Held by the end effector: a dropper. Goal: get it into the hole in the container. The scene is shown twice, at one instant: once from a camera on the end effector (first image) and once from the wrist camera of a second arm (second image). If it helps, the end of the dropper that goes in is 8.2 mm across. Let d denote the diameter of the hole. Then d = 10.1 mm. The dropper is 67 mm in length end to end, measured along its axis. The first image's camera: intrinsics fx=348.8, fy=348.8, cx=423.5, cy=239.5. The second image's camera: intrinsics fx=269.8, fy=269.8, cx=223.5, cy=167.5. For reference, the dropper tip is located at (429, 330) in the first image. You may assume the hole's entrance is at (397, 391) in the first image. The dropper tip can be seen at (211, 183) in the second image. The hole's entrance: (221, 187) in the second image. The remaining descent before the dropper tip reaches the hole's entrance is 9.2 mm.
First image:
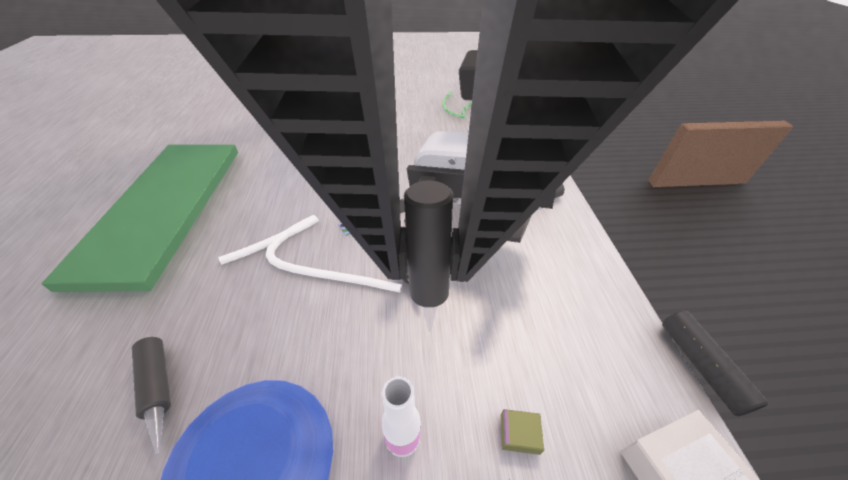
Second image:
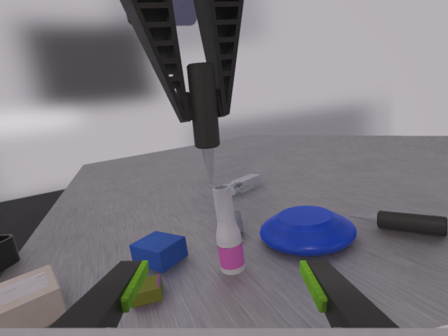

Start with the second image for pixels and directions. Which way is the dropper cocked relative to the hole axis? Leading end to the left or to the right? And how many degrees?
3° left
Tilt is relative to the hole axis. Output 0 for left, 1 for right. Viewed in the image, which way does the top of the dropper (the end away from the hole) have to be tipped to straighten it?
0
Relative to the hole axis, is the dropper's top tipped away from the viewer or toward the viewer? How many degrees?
6° toward
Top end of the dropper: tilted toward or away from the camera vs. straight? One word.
toward
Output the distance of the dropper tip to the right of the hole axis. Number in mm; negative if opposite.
-6.2
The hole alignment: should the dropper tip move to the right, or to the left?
Right
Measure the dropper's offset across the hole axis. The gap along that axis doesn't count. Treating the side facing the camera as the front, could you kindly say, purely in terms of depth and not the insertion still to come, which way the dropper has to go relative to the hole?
Toward the back
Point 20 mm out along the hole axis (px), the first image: (395, 369)
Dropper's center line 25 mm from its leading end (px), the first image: (429, 289)
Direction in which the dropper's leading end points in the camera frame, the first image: [0.02, 0.77, 0.64]
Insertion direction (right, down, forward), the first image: [-0.01, 0.69, 0.72]
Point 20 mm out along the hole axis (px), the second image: (217, 158)
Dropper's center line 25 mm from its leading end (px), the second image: (207, 142)
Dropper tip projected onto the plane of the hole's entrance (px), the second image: (213, 198)
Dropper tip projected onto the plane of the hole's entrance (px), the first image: (429, 341)
